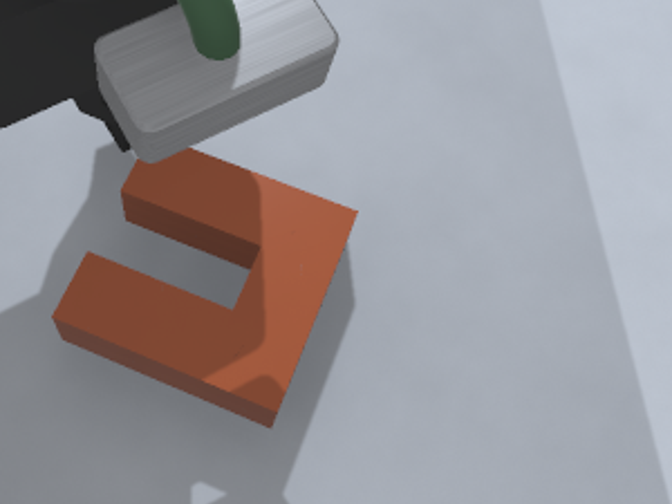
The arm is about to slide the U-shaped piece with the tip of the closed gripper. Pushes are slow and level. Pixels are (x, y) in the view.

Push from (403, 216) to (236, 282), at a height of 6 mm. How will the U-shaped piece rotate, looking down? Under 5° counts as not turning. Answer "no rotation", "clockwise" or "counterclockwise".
no rotation
